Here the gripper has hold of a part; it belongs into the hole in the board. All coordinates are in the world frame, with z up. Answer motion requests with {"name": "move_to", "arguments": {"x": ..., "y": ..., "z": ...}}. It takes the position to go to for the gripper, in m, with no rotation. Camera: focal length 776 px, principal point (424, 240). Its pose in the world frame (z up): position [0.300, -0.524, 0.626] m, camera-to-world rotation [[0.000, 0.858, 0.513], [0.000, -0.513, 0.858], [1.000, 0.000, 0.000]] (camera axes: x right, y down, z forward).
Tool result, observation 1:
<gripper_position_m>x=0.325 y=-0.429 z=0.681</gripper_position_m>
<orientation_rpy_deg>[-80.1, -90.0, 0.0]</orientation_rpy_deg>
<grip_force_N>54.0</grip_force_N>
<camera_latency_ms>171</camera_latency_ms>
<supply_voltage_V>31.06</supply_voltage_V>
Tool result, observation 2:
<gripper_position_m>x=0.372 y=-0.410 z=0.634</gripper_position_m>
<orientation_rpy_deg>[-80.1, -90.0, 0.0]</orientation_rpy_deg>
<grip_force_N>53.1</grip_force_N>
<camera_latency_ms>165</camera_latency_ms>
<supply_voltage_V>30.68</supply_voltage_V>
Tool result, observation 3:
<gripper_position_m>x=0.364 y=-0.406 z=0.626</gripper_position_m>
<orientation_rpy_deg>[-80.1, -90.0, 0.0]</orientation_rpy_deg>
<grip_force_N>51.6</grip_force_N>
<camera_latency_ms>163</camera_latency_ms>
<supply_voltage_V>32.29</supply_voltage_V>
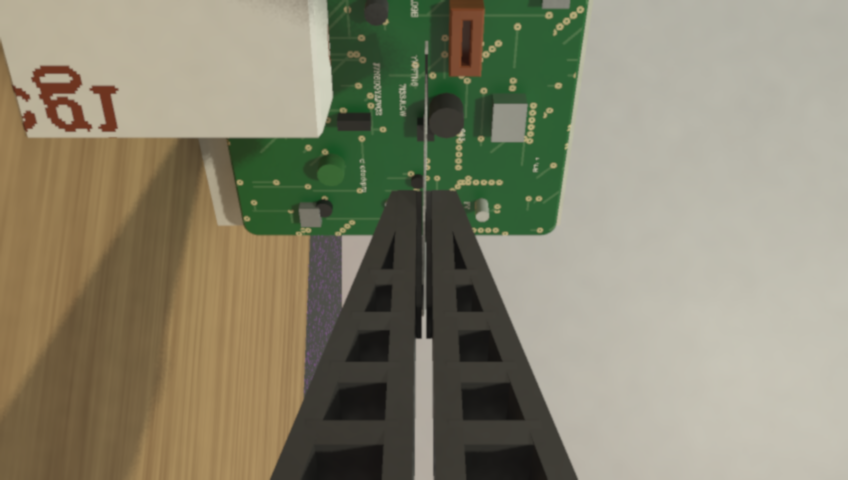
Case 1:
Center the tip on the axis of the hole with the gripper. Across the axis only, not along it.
{"name": "move_to", "arguments": {"x": 0.364, "y": -0.406, "z": 0.634}}

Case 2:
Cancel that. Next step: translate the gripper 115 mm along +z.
{"name": "move_to", "arguments": {"x": 0.364, "y": -0.406, "z": 0.741}}
